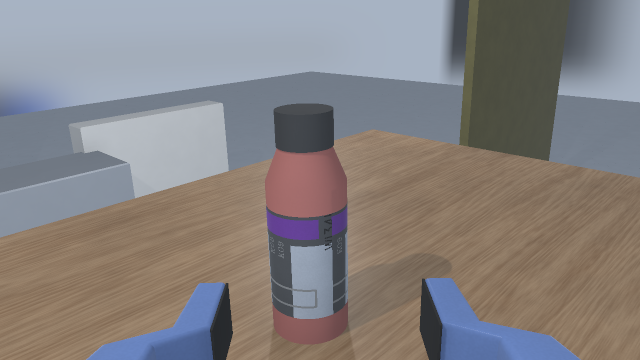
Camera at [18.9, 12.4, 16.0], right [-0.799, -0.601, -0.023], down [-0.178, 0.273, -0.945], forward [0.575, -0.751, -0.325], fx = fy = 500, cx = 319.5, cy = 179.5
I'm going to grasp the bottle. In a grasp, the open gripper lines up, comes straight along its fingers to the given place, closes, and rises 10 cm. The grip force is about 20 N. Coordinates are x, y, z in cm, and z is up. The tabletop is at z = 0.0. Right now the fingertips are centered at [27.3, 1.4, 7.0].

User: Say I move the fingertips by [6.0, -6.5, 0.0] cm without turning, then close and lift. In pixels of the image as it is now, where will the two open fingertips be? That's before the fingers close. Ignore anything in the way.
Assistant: [242, 206] and [367, 203]

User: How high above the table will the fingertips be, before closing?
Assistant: 6.9 cm

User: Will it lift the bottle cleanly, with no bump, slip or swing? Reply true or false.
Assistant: true
